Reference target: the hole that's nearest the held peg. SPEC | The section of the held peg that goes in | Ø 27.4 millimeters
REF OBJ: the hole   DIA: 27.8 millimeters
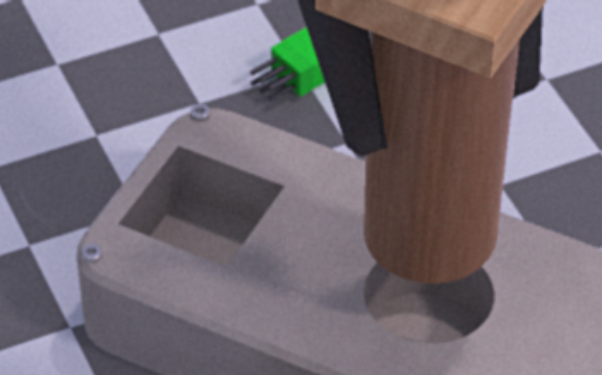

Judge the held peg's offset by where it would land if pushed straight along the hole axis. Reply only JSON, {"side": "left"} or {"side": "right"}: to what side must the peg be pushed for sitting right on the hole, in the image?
{"side": "right"}
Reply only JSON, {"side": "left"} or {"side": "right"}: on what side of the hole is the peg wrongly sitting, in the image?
{"side": "left"}
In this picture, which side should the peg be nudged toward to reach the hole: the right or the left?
It should be nudged toward the right.
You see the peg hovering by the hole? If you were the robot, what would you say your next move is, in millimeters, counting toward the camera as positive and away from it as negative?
+1 mm
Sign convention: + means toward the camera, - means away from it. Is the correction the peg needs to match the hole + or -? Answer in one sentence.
The correction is +.
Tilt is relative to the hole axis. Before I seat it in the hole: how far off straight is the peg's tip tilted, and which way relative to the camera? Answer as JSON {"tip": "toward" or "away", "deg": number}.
{"tip": "away", "deg": 1.9}
